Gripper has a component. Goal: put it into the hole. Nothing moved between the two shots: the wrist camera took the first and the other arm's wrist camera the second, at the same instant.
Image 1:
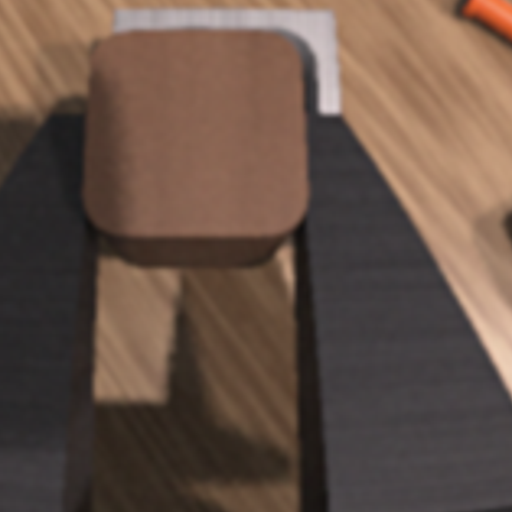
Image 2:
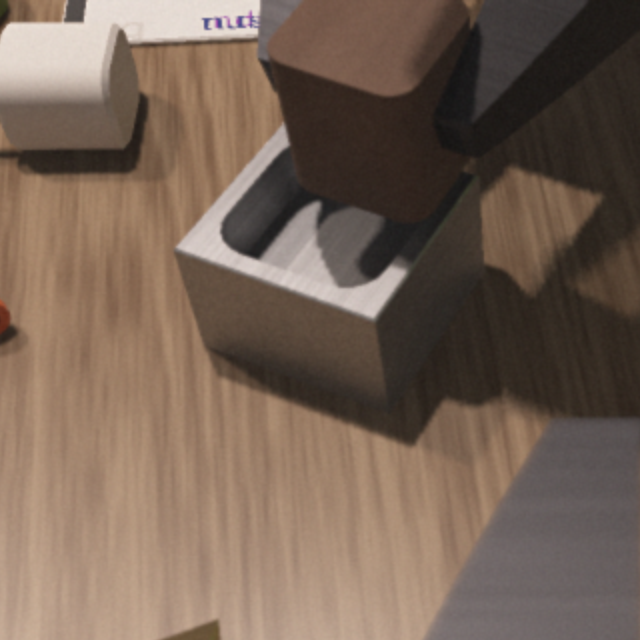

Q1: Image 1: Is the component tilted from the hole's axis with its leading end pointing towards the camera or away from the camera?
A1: towards
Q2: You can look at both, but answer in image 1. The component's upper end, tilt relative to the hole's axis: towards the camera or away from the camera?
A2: away
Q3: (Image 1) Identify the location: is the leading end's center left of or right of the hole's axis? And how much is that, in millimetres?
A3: left, 3.9 mm
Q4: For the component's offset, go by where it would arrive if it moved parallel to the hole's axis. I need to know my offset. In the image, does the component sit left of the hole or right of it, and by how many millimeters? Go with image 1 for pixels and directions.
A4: Left of it, 3.9 mm
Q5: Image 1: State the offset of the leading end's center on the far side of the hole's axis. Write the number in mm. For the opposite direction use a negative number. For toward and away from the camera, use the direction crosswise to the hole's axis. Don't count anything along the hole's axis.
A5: -13.3
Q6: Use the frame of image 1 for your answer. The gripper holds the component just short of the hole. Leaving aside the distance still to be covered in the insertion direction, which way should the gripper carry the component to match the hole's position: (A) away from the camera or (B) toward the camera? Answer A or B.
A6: A
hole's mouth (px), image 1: [226, 113]
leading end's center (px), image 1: [195, 185]
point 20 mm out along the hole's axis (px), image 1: [232, 68]
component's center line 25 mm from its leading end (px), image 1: [195, 134]
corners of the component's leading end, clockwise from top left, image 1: [114, 106], [277, 106], [282, 268], [109, 268]
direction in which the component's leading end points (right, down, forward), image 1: [0.00, 0.30, 0.95]
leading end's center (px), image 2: [389, 158]
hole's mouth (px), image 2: [330, 210]
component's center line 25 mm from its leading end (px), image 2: [371, 42]
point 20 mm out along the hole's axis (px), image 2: [313, 119]
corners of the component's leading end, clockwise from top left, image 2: [359, 91], [488, 133], [421, 230], [286, 184]
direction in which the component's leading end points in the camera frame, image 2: [-0.04, 0.55, 0.83]
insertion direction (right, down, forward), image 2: [-0.05, 0.58, 0.82]
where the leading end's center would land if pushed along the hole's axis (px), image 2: [391, 173]
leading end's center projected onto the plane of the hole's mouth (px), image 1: [195, 190]
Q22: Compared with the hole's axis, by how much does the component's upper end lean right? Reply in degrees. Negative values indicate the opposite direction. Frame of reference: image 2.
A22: -1.1
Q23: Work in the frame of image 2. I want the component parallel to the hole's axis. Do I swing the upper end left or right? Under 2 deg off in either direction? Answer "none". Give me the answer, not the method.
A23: none
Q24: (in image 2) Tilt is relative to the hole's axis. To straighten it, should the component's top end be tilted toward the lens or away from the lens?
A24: Away from the lens, 1.7 degrees.
